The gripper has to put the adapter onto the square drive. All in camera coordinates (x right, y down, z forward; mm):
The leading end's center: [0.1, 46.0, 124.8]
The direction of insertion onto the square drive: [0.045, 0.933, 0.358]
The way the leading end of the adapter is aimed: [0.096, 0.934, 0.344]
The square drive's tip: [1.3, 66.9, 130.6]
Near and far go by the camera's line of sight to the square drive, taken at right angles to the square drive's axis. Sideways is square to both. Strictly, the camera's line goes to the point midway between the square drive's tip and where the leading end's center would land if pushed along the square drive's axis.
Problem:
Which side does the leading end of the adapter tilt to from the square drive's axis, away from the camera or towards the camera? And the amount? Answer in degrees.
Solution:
1 degree towards
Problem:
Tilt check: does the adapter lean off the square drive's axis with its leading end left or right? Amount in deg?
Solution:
3 degrees right
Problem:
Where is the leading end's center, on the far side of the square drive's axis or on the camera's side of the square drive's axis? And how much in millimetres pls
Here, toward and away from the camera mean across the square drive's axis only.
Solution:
2.0 mm to the far side
